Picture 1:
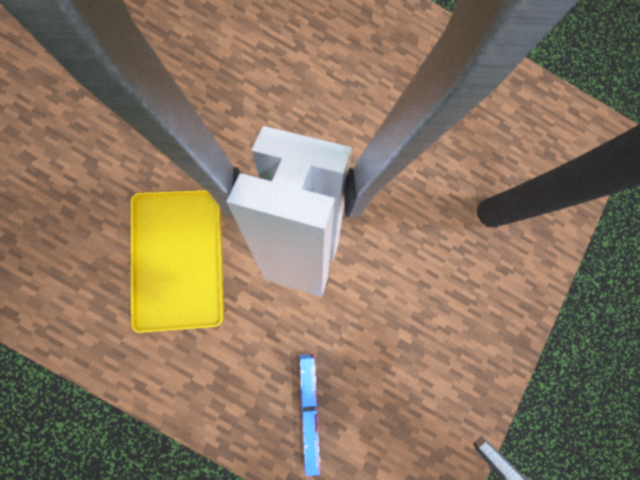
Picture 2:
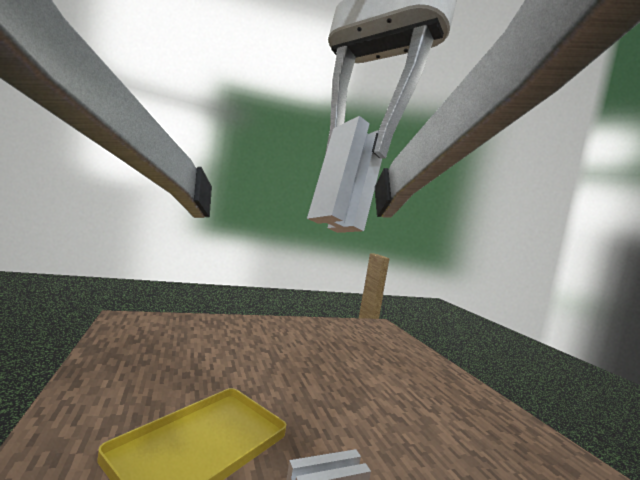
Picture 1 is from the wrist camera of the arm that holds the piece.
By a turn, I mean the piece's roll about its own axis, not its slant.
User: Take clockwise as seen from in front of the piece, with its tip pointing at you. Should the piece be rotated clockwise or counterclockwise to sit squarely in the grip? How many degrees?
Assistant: Clockwise, 19°
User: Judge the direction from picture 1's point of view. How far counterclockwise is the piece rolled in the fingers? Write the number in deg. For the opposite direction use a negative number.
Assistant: -19
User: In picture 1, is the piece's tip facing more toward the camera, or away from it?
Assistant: Away
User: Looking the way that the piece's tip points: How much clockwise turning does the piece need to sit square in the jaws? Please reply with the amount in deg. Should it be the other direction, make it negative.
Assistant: -19
